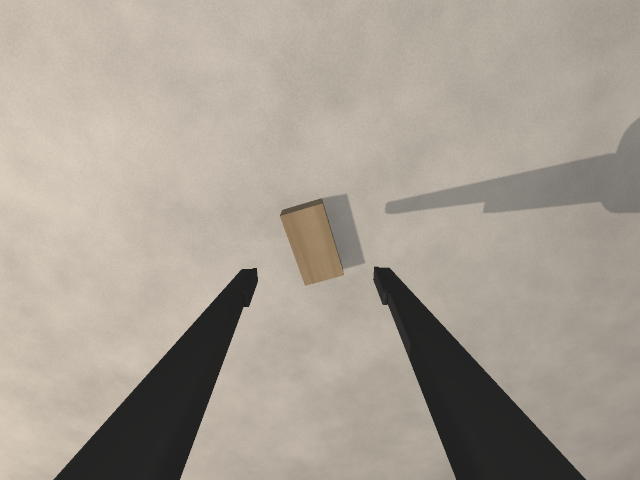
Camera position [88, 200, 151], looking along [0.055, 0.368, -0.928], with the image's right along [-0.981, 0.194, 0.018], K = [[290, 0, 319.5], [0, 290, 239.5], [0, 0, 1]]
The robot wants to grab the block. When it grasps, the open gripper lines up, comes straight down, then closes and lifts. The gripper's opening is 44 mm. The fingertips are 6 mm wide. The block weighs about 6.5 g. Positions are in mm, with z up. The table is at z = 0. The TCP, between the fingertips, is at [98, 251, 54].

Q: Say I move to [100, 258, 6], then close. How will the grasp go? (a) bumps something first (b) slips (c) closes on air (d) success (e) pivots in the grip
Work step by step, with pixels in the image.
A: Open fingertips: [273, 242] and [354, 241]
Their height above the table: 6 mm
Way in: clear.
The fingers overlap it by 5 mm from their tips.
Width at the pads: 24 mm
Once gripped, the pads press on it about 15° from head-on.
Weight: about 6.5 g
Center of mass: [313, 242], 1 mm horizontally from the middle of where it's gripped
The pads can hold that.
Answer: d
